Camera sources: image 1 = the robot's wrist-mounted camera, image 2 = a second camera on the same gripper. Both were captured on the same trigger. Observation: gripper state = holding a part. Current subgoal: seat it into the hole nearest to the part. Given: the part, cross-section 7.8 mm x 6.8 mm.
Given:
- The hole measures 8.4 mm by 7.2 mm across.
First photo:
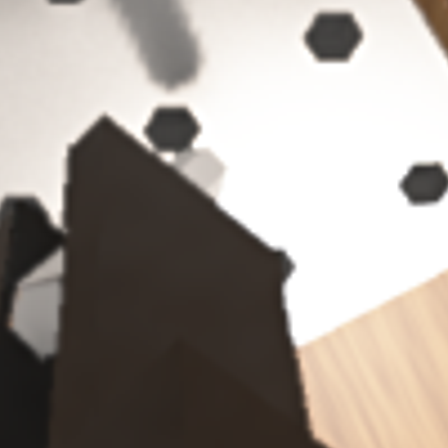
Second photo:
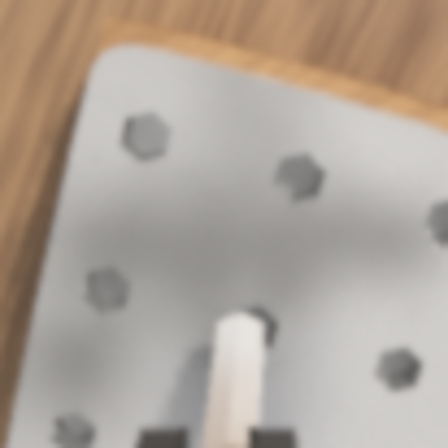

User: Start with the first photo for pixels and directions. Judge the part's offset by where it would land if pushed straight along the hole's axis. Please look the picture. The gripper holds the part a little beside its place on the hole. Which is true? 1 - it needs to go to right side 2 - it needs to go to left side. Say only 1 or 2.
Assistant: 2
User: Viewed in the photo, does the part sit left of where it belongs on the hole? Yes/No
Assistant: No
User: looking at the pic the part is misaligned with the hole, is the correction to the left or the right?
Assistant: to the left
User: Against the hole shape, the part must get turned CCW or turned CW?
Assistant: CW
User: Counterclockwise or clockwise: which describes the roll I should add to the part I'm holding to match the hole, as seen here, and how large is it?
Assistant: Clockwise, 16°.
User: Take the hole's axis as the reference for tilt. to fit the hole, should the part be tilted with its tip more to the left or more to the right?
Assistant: left
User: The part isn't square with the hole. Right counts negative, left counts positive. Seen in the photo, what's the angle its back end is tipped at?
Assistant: 13°
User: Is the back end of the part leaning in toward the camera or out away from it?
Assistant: toward
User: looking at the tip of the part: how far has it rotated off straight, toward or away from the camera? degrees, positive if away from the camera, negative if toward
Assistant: +18°
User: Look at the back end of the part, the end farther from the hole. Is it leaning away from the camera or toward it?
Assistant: Toward it
